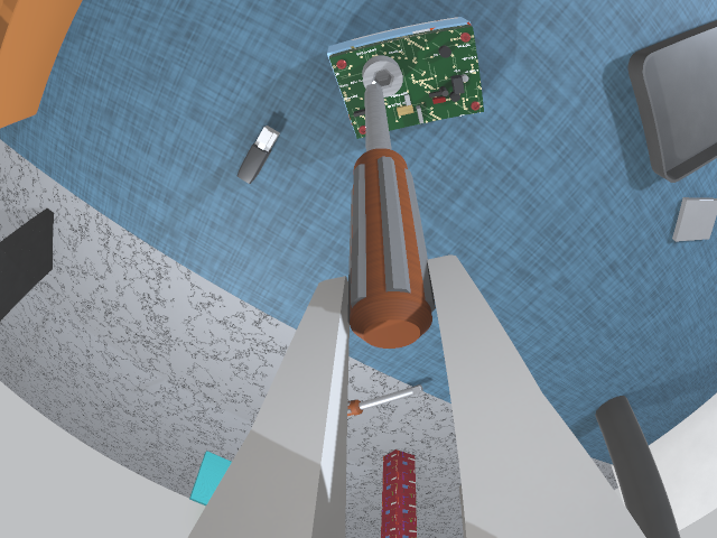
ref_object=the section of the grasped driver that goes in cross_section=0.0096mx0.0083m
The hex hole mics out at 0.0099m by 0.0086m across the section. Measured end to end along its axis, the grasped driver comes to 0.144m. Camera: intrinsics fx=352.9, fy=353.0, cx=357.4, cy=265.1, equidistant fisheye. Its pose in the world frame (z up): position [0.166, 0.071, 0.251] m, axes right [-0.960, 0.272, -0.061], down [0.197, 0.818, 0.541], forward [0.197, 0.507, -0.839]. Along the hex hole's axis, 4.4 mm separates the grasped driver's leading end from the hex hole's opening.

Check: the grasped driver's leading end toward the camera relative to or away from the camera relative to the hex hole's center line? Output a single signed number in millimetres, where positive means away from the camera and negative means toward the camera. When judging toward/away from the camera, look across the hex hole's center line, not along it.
3.9
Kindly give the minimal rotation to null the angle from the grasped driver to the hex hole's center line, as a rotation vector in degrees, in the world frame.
[0, -1, 0]
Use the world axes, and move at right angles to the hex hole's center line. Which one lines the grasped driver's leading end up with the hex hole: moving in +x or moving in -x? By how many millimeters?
-x, 6.4 mm
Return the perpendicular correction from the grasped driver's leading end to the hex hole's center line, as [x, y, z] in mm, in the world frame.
[-6.4, -3.3, 1.0]
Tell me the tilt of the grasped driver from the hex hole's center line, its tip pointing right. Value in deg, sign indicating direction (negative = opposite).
1
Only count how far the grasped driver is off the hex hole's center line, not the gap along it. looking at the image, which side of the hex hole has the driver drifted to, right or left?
left
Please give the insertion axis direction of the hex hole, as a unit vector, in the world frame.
[0.00, -0.28, -0.96]
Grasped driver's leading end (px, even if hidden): [373, 90]
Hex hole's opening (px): [383, 79]
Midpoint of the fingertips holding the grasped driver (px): [387, 273]
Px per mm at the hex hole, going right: 1.9
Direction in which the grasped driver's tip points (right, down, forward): [0.01, -0.75, 0.66]
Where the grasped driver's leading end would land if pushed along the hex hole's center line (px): [373, 88]
